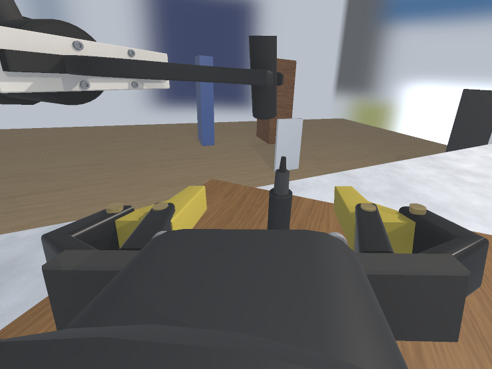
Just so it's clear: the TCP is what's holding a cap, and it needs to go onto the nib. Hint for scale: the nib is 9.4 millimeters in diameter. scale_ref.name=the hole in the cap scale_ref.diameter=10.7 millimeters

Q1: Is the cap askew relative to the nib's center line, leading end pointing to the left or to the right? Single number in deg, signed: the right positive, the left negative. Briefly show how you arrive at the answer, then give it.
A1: Leading end at [264, 115]
30 mm back along its center line: [263, 61]
If it were straight, that would be at [267, 60]
The difference has a component of 3.2 px to the left
At about 1.88 px/mm, that's 3.2 / 1.88 = 1.7 mm
Its top leans asin(1.7 / 30) = 3° that way, so its leading end points to the right
Answer: 3

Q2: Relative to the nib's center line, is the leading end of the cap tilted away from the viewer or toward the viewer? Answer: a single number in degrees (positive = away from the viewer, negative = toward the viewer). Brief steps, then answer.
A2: If it were straight, the cap would be seen about 81° from end-on
It's seen about 71° from end-on
Its top leans 81 - 71 = 10° toward the viewer, so its leading end points away from the viewer
Answer: 10

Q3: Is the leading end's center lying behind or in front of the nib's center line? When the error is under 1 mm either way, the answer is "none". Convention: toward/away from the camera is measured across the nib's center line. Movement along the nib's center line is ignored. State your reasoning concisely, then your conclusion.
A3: Leading end at [264, 115], nib at [283, 157]
Gap along the axis ≈ 23.3 mm
Pushed straight on, it lands at [262, 153]
Its miss has a component of 2.6 px away from the viewer
Scale that way ≈ 0.56 px/mm
Offset = 2.6 / 0.56 = 4.6 mm
Answer: Behind
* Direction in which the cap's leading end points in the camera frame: [-0.01, 0.90, 0.44]
